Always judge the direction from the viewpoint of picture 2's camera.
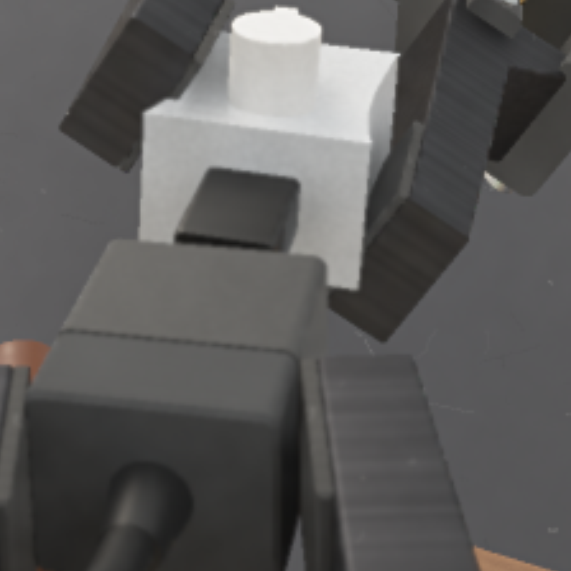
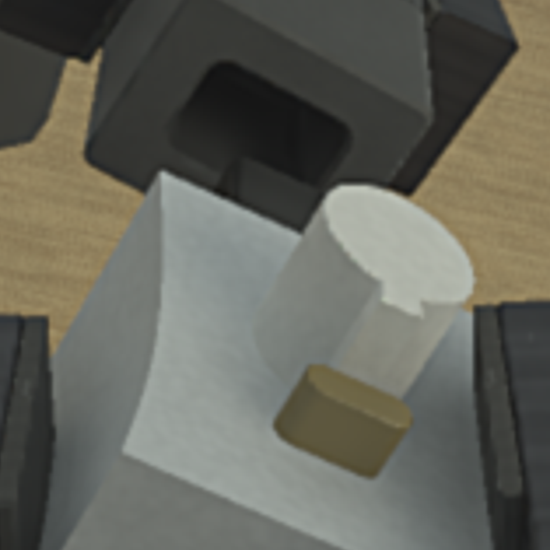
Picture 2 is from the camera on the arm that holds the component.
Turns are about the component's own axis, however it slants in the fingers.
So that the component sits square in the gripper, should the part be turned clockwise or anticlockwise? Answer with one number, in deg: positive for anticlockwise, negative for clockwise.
29
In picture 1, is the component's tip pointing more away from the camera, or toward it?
toward
